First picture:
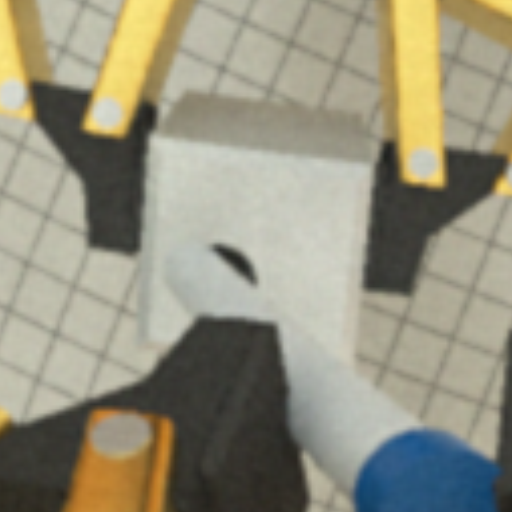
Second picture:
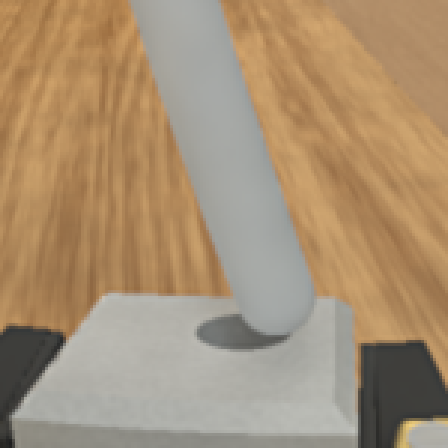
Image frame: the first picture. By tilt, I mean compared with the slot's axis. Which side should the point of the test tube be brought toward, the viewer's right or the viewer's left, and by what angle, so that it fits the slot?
The viewer's right, 14°

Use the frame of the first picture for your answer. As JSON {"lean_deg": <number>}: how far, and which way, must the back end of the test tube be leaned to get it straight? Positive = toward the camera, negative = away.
{"lean_deg": -11}

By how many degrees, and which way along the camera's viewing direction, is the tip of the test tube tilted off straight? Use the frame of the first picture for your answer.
11° away from the camera

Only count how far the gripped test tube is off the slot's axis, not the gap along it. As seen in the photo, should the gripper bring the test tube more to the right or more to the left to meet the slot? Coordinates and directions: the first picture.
It should bring it more to the right.

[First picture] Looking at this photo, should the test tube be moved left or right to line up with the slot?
It should be moved right.
